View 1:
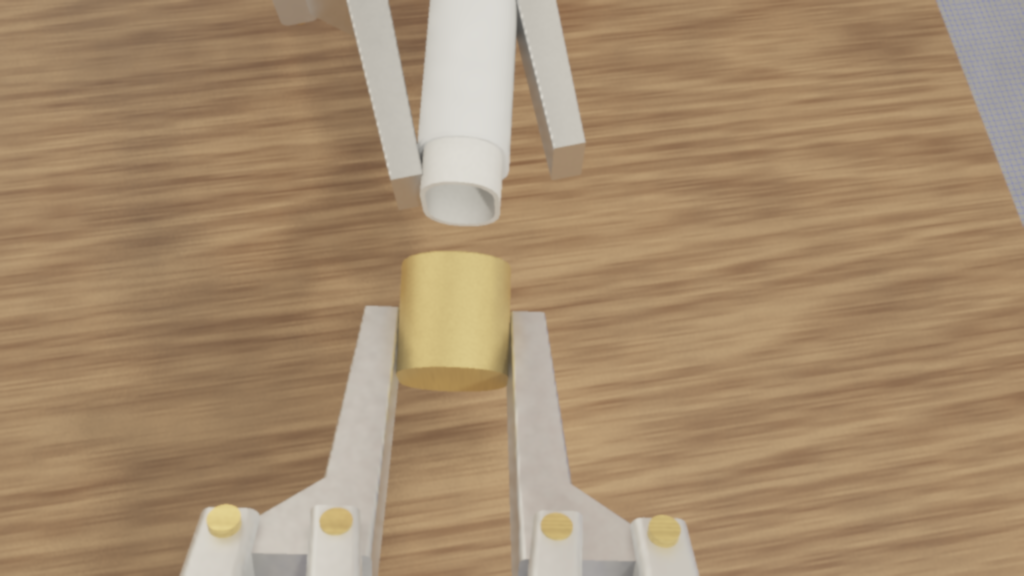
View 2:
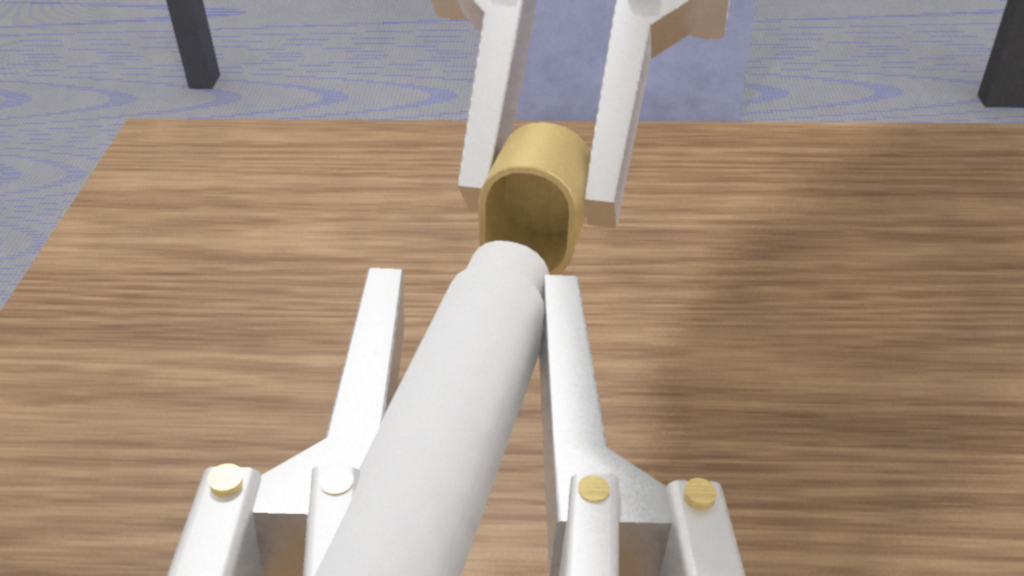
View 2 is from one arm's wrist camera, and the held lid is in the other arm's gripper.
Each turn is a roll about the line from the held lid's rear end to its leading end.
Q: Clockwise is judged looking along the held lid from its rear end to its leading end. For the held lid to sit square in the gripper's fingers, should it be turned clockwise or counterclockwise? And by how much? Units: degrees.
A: Clockwise, 2°
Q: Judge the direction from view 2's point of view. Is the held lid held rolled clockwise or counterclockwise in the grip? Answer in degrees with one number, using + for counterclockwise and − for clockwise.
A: -2
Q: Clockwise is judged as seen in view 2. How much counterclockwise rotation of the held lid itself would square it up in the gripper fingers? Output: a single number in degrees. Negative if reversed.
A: 2
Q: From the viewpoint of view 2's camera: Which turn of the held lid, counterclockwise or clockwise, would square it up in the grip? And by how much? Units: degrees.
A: Counterclockwise, 2°
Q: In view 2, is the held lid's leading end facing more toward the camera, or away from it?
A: Toward
